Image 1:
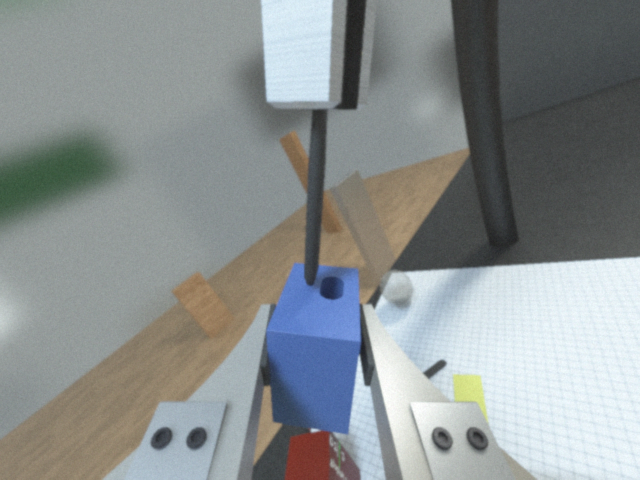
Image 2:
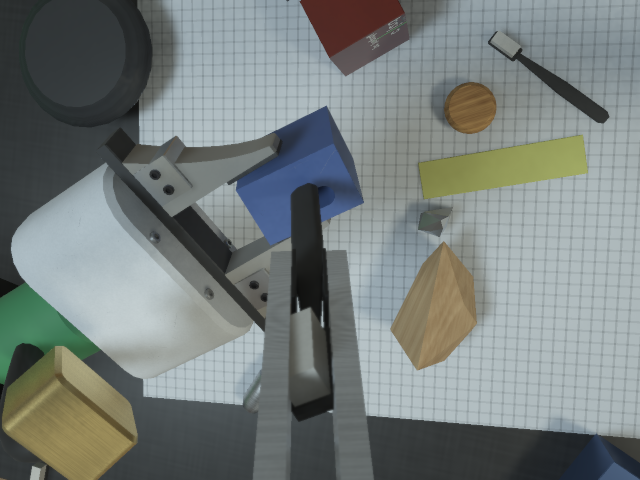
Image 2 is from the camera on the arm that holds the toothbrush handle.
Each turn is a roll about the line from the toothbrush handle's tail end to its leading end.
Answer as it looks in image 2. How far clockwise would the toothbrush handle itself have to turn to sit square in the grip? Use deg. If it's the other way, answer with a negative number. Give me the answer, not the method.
24
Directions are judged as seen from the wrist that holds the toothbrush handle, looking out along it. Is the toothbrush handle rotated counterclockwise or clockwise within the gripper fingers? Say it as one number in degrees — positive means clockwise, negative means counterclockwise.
-24
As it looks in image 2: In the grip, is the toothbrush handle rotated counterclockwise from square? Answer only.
yes
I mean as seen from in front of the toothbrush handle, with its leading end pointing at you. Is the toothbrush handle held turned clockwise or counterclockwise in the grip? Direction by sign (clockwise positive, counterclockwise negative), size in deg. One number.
24
